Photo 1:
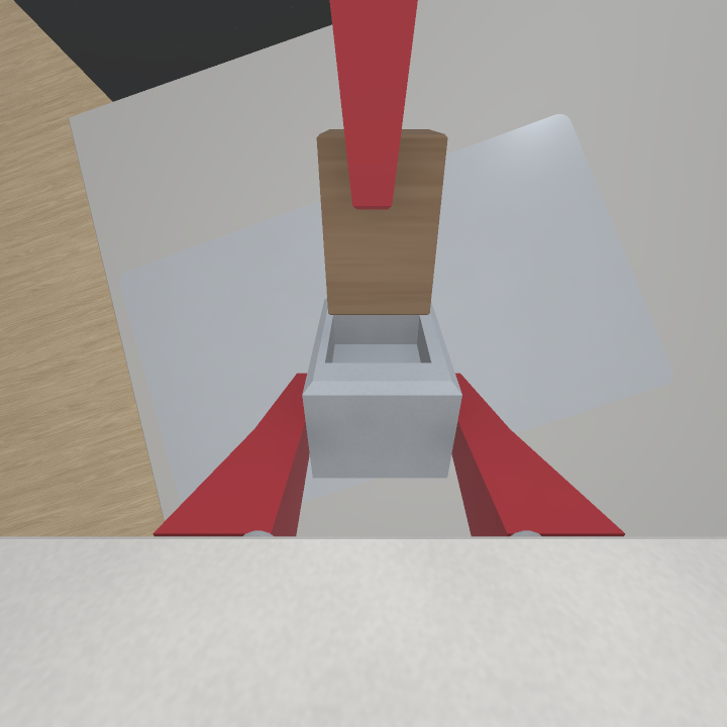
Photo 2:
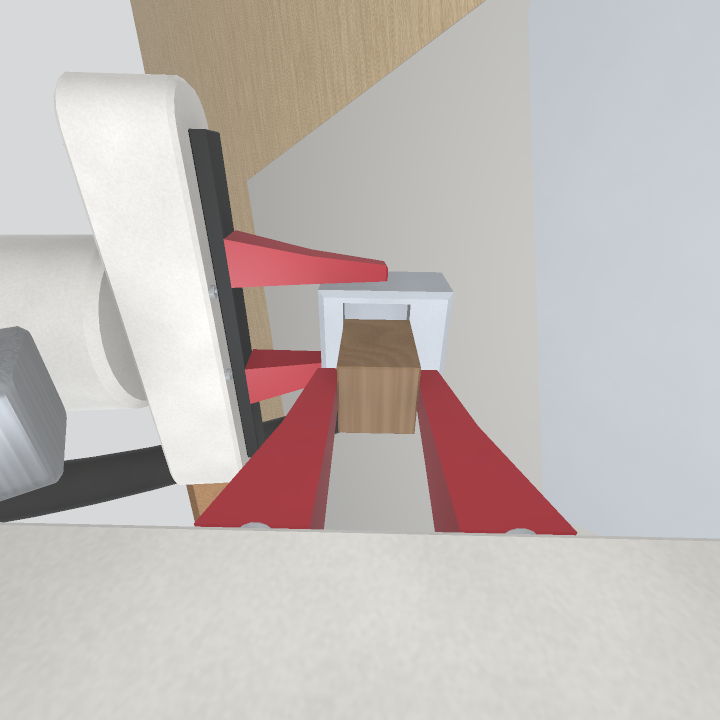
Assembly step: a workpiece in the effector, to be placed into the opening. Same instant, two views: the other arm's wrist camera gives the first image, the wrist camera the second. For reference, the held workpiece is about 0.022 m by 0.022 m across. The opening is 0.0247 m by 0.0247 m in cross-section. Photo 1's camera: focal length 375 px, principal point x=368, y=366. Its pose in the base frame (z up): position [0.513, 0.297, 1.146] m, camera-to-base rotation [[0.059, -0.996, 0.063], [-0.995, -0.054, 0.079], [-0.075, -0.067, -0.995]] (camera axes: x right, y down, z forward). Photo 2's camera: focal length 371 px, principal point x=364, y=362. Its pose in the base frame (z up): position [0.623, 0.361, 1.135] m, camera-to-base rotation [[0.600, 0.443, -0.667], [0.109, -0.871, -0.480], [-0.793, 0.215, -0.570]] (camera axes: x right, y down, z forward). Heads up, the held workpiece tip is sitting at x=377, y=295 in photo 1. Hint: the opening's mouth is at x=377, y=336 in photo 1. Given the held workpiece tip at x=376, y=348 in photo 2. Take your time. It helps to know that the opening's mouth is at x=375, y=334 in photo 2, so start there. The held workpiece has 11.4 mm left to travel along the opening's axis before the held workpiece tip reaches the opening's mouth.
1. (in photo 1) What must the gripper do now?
It's lined up and straight, so guide it straight in.
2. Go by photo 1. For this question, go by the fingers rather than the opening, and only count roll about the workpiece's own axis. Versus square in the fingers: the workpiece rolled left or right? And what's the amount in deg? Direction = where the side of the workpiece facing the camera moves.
0 deg
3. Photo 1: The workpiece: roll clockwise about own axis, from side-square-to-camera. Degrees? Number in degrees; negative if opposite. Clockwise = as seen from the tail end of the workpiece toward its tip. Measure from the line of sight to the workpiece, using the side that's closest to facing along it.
-2
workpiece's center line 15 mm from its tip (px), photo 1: x=378, y=231
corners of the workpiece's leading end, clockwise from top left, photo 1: x=337, y=279, x=416, y=279, x=426, y=315, x=330, y=315
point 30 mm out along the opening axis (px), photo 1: x=379, y=214
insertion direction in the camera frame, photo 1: [0.00, 0.83, 0.56]
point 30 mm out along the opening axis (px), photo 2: x=376, y=374
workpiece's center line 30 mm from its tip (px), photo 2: x=377, y=395
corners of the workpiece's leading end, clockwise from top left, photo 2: x=346, y=319, x=407, y=320, x=403, y=374, x=346, y=373
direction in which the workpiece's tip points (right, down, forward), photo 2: [0.02, -0.48, 0.88]
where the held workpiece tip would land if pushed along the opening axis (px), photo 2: x=375, y=334
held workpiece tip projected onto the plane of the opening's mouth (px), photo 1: x=377, y=336
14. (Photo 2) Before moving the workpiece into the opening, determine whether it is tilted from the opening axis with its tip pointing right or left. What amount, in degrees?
0 deg
